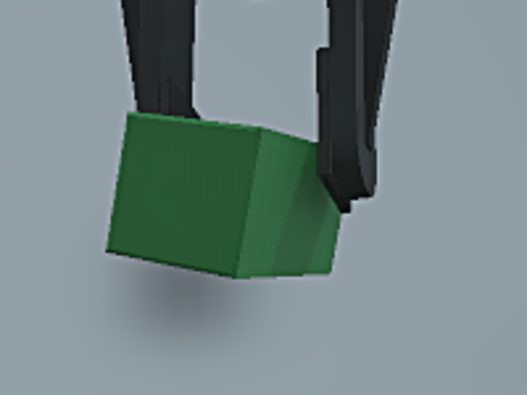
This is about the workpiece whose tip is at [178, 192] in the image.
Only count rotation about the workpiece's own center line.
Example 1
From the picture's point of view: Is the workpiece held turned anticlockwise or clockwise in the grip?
clockwise
